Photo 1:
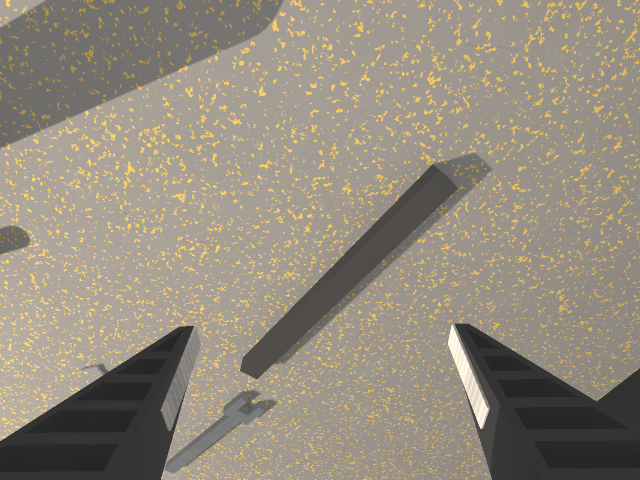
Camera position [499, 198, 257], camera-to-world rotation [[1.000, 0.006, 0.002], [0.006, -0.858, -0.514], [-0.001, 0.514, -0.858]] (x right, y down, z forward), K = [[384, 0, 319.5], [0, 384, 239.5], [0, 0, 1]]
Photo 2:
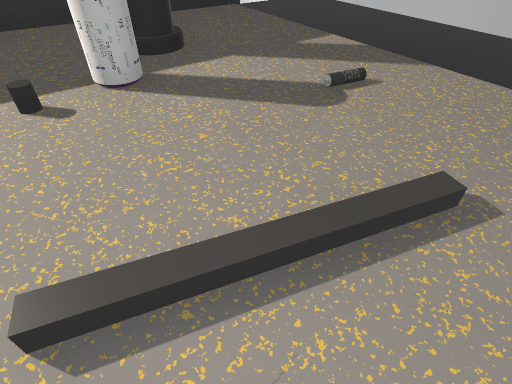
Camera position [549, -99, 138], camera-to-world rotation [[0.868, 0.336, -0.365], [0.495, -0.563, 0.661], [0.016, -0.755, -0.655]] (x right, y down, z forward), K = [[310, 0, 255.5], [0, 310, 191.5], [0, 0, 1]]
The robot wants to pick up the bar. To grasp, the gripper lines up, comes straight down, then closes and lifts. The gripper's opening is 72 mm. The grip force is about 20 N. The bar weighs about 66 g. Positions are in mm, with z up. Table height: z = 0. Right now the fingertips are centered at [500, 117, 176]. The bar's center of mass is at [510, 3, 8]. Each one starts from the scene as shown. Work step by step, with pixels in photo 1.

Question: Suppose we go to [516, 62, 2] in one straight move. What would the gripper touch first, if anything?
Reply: Path of the gripper's tip: [324, 334] to [341, 220]
Height above the table: 176 mm to 2 mm
After 169 mm, a finger hits the bar at [392, 218].
Answer: The bar

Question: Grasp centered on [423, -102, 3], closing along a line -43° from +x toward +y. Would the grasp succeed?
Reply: Open fingertips: [209, 352] and [268, 387]
Their height above the table: 3 mm
Way in: clear.
Between the pads: nothing. They close 9 mm to the side of it.
Answer: No

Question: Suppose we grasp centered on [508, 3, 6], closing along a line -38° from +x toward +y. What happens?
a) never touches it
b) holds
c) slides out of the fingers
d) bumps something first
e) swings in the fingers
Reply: Open fingertips: [295, 263] and [363, 306]
Their height above the table: 6 mm
Way in: clear.
The fingers overlap it by 10 mm from their tips.
Width at the pads: 18 mm
Once gripped, the pads press on it head-on.
Weight: about 66 g
Center of mass: [332, 287], 1 mm horizontally from the middle of where it's gripped
The pads can hold that.
Answer: b

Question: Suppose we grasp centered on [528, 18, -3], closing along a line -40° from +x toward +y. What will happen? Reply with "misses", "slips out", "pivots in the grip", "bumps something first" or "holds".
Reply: Open fingertips: [320, 241] and [385, 287]
Their height above the table: -3 mm
Way in: a finger hits the table at [389, 287].
Answer: bumps something first

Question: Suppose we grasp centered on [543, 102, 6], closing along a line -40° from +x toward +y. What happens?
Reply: Open fingertips: [344, 139] and [419, 203]
Their height above the table: 6 mm
Way in: a finger hits the bar at [426, 205].
Answer: A finger hits the bar on the way in.

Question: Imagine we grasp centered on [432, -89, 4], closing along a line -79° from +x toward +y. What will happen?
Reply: Open fingertips: [236, 334] and [258, 386]
Their height above the table: 4 mm
Way in: clear.
The fingers overlap it by 12 mm from their tips.
They meet a corner or a slope.
That's too steep for friction to hold.
Answer: It slips out as the fingers close.

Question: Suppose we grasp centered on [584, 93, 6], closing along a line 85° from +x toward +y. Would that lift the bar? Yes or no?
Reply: Open fingertips: [429, 228] and [454, 132]
Their height above the table: 6 mm
Way in: clear.
The fingers overlap it by 10 mm from their tips.
They meet a corner or a slope.
That's too steep for friction to hold.
Answer: No

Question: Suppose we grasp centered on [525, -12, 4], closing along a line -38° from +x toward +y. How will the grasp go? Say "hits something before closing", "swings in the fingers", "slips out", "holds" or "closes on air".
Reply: Open fingertips: [316, 277] and [381, 318]
Their height above the table: 4 mm
Way in: clear.
The fingers overlap it by 12 mm from their tips.
Width at the pads: 18 mm
Once gripped, the pads press on it head-on.
Weight: about 66 g
Center of mass: [332, 287], 2 mm horizontally from the middle of where it's gripped
The pads can hold that.
Answer: holds
